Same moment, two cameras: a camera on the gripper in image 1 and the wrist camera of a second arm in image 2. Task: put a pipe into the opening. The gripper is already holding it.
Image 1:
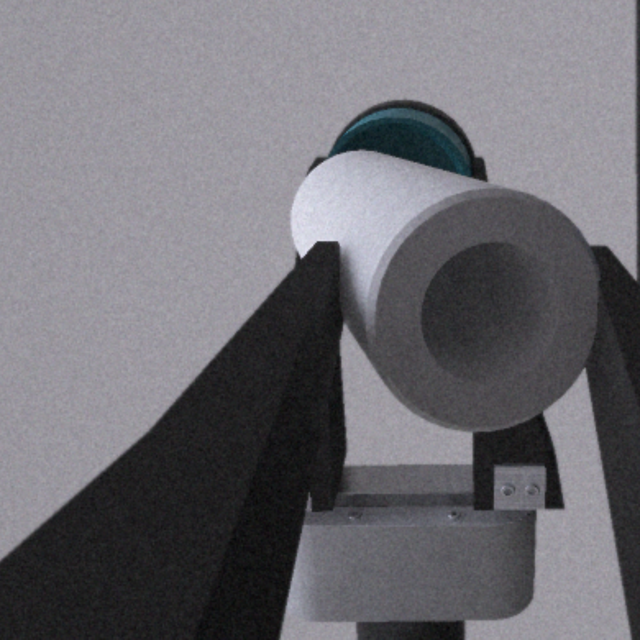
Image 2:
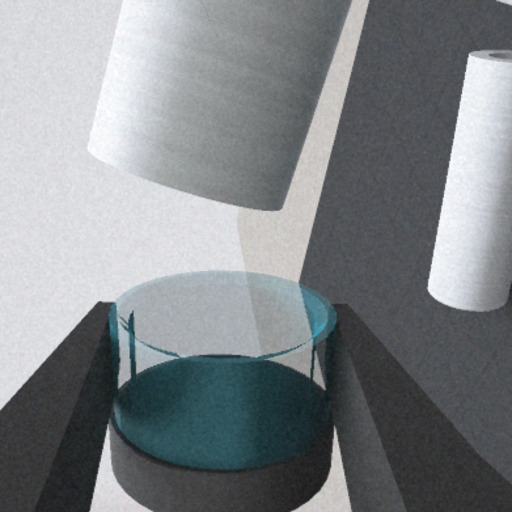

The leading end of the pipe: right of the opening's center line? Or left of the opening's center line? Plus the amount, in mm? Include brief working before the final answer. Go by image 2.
Tip at x=186, y=177, opening at x=222, y=309
Gap along the axis ≈ 28.2 mm
Pushed straight in, it lands at x=188, y=312
Its miss has a component of 34.7 px left
Scale that way ≈ 4.81 px/mm
Offset = 34.7 / 4.81 = 7.2 mm
Final answer: 7.2 mm left

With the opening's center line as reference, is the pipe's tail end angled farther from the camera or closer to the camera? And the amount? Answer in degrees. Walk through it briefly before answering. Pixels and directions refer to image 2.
If it were straight, the pipe would be seen about 77° from end-on
It's seen about 83° from end-on
Its tail end leans 83 - 77 = 6° farther from the camera, so its tip points closer to the camera
Final answer: 6 degrees farther

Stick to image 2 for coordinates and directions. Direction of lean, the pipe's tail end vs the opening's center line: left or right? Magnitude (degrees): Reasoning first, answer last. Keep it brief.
Tip at x=186, y=177
20 mm back along its center line: x=217, y=71
If it were straight, that would be at x=185, y=66
The difference has a component of 31.8 px right
At about 5.53 px/mm, that's 31.8 / 5.53 = 5.8 mm
Its tail end leans asin(5.8 / 20) = 17° that way, so its tip points left
Final answer: 17 degrees right
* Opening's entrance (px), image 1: x=396, y=194
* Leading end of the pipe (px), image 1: x=362, y=220
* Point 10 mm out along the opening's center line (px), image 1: x=393, y=201
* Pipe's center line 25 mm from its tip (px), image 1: x=379, y=233
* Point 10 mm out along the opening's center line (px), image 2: x=223, y=264
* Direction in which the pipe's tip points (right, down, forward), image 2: [-0.29, 0.91, 0.30]
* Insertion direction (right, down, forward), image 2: [-0.01, 0.91, 0.41]
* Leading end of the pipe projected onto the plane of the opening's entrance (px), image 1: x=372, y=198

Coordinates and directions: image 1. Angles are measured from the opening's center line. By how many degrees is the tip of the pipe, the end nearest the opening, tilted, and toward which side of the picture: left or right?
17° to the left

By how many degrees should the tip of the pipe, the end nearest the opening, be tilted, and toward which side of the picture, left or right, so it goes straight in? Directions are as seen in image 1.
17° to the right

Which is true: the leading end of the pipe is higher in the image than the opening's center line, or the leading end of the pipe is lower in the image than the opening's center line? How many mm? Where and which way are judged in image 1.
1.4 mm lower

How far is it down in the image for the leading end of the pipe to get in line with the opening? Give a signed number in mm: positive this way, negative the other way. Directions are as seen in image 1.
-1.4
